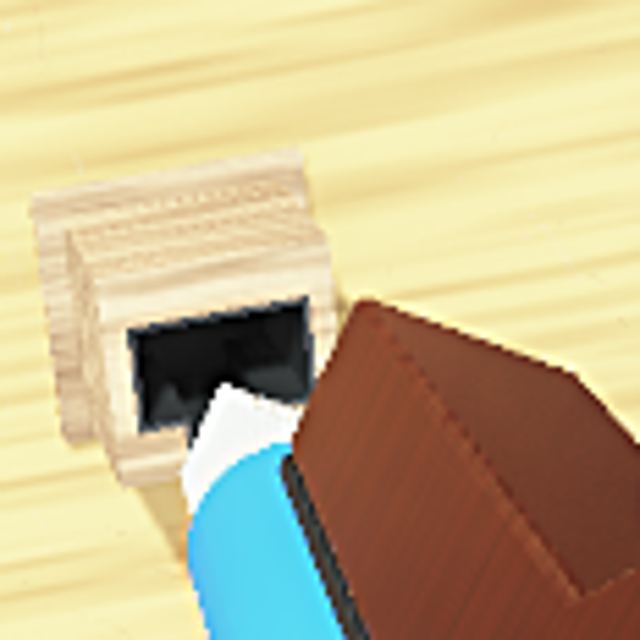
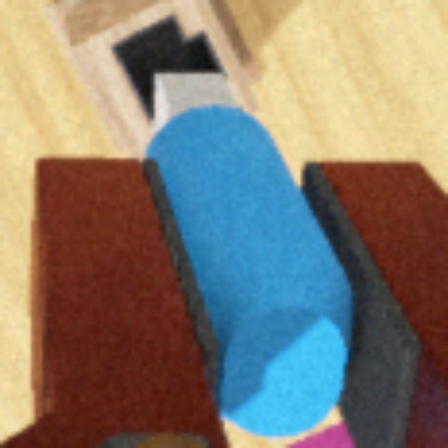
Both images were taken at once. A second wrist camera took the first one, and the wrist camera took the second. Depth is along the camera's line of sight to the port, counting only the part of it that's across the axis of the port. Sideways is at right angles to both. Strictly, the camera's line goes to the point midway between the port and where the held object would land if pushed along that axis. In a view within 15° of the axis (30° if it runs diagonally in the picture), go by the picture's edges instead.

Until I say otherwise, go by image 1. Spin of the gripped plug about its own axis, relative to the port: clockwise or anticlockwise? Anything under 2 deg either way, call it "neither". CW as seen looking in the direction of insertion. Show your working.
Across its tip, its midline runs from (199, 428) to (365, 486)
Matched to the port, that would run from (193, 470) to (373, 443)
So it's rolled about 29° clockwise
Answer: clockwise
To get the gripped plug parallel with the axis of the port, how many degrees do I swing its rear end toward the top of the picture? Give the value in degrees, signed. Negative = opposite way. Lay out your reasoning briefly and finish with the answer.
Tip at (283, 457)
10 mm back along its center line: (306, 515)
If it were straight, that would be at (319, 514)
The difference has a component of 1.7 px toward the bottom of the picture
At about 15.32 px/mm, that's 1.7 / 15.32 = 0.1 mm
Its rear end leans asin(0.1 / 10) = 1° that way, so its tip points toward the top of the picture
Answer: 1
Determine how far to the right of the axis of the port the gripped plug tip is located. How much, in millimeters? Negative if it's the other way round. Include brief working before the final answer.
Tip at (283, 457), port at (223, 365)
Gap along the axis ≈ 18.8 mm
Pushed straight in, it lands at (223, 365)
Its miss has a component of 0.5 px to the right
Scale that way ≈ 14.03 px/mm
Offset = 0.5 / 14.03 = 0.0 mm
Answer: 0.0
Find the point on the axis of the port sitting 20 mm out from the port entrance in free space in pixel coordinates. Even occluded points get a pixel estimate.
(286, 463)
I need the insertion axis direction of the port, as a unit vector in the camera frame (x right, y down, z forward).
[-0.09, -0.43, 0.90]
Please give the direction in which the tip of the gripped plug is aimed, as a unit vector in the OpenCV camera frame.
[-0.01, -0.44, 0.90]
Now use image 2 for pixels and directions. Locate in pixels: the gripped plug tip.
(184, 126)
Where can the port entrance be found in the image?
(166, 79)
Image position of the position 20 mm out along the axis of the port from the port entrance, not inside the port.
(186, 130)
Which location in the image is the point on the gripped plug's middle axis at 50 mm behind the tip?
(278, 362)
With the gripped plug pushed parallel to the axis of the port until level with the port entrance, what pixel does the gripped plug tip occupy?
(166, 78)
